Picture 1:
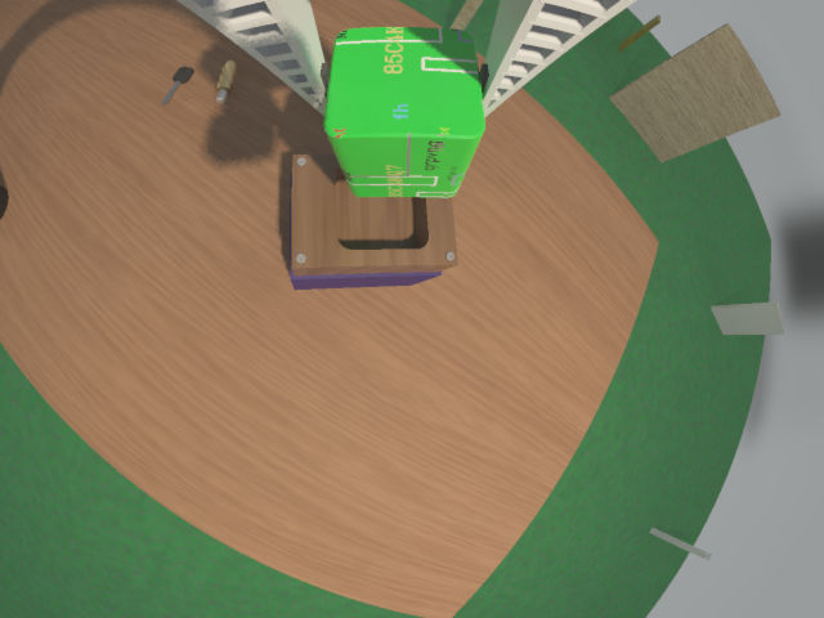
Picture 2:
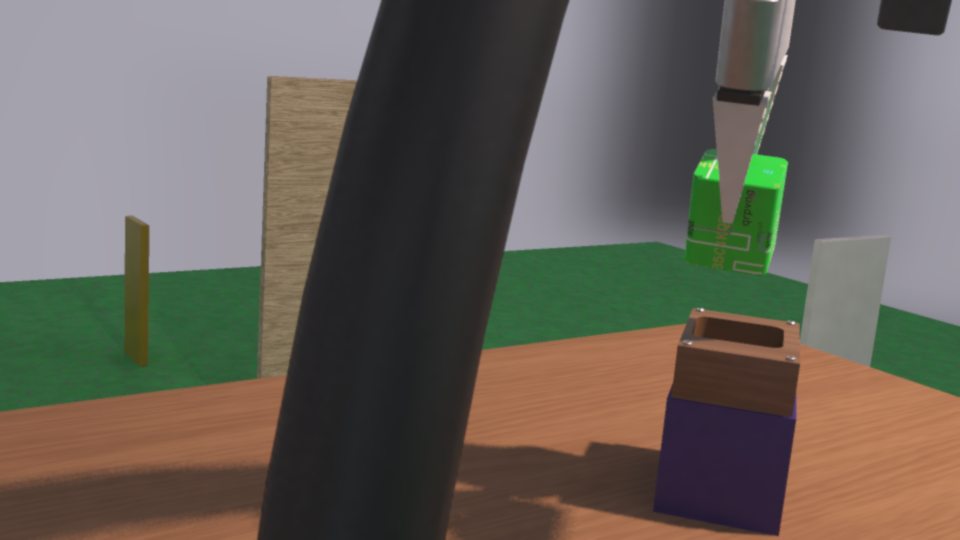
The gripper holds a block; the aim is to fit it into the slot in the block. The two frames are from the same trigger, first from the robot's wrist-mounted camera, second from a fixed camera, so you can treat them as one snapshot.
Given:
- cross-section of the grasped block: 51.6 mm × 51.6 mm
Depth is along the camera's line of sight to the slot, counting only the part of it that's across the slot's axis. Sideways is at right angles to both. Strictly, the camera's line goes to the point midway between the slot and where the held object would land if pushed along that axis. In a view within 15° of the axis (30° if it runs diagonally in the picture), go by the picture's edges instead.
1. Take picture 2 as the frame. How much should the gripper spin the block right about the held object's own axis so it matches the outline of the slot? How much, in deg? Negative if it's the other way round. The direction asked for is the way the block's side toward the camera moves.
4

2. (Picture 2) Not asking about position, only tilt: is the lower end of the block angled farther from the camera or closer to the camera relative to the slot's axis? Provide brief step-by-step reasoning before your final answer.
If it were straight, the block would be seen about 80° from end-on
It's seen about 64° from end-on
Its tail end leans 80 - 64 = 16° closer to the camera, so its lower end points farther from the camera
Answer: farther

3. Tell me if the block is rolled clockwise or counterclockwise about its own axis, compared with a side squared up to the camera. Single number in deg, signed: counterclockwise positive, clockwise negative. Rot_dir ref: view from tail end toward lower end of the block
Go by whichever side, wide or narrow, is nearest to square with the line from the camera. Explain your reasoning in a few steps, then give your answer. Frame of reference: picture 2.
Across its lower end, its midline runs from x=691, y=246 to x=769, y=259
Square to the camera, that would run from x=690, y=248 to x=769, y=257
So it's rolled about 6° clockwise
Answer: -6
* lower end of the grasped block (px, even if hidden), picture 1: x=404, y=149
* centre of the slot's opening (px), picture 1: x=382, y=204
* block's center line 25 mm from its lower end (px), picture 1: x=404, y=123
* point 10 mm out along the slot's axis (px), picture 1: x=386, y=198
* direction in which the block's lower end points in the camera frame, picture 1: [0.02, 0.02, 1.00]
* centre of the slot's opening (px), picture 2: x=738, y=331
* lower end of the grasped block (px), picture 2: x=730, y=253
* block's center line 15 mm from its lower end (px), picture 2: x=732, y=232
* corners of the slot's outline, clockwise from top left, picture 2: x=697, y=315, x=784, y=327, x=783, y=349, x=690, y=335
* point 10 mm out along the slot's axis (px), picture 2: x=740, y=316
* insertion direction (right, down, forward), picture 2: [-0.08, 0.97, 0.21]
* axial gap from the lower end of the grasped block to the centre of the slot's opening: 50.9 mm
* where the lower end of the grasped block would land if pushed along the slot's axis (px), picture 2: x=720, y=329
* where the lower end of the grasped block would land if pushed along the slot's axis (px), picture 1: x=381, y=186

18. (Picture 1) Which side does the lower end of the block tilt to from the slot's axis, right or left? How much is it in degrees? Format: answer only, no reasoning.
13° right
